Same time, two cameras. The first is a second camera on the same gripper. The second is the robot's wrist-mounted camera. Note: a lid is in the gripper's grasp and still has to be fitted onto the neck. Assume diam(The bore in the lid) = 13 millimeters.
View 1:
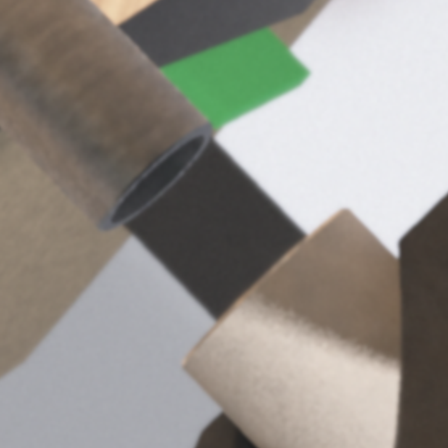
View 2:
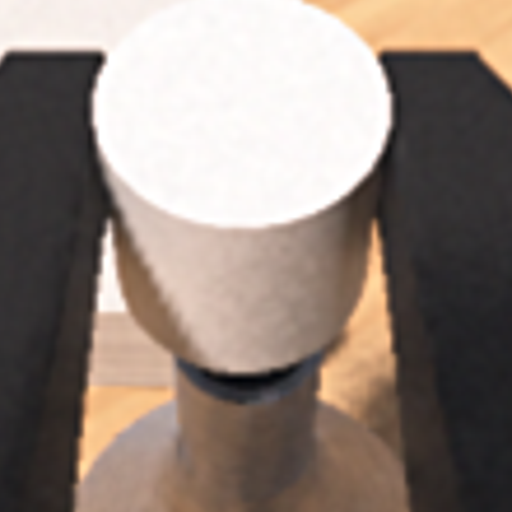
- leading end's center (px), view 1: (263, 284)
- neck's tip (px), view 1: (158, 179)
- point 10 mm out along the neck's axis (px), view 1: (251, 275)
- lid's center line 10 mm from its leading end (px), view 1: (357, 382)
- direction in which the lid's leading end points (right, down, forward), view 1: [-0.70, -0.72, 0.02]
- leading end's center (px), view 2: (241, 262)
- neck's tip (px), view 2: (247, 334)
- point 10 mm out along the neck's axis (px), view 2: (248, 265)
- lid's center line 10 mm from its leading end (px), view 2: (241, 178)
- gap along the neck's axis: 11.1 mm
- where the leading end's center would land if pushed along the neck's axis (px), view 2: (241, 339)
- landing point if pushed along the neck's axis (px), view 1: (159, 176)
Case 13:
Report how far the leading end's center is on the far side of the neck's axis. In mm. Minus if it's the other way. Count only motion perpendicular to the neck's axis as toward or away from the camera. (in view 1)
-0.6
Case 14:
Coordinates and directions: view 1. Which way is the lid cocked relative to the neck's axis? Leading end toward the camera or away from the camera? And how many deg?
0.0°
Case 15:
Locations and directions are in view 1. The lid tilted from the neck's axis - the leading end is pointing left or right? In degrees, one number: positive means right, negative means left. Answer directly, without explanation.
0.0
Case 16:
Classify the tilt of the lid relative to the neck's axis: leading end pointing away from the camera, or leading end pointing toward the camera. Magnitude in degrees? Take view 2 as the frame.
0.0°
